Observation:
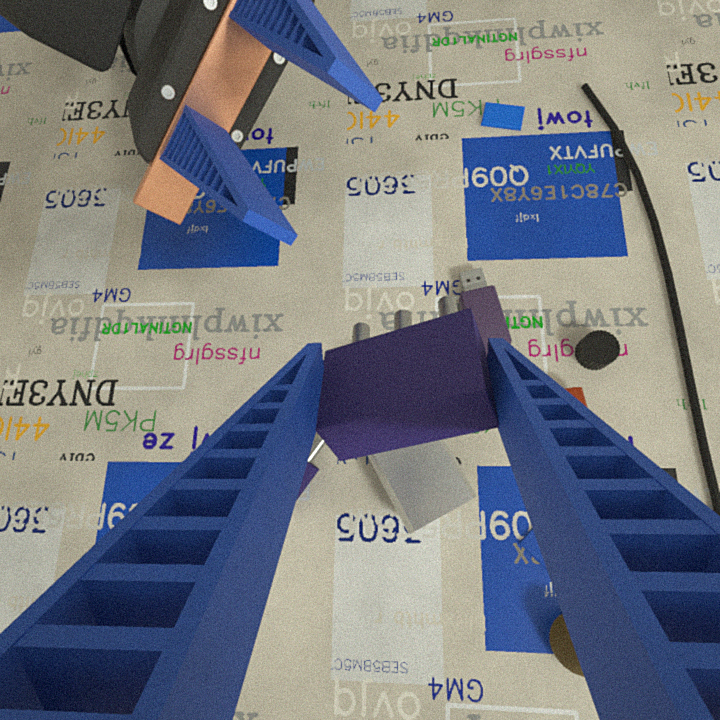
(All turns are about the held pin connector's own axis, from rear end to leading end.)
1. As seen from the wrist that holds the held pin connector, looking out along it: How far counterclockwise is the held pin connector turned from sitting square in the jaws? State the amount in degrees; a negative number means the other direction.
+19

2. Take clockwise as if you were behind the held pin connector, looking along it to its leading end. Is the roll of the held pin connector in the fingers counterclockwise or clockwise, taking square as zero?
Counterclockwise

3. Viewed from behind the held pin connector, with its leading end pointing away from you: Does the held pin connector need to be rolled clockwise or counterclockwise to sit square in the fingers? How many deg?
Clockwise, 19 degrees

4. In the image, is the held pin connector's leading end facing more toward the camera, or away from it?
Away

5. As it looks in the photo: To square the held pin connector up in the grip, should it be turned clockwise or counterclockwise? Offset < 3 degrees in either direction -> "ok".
Clockwise
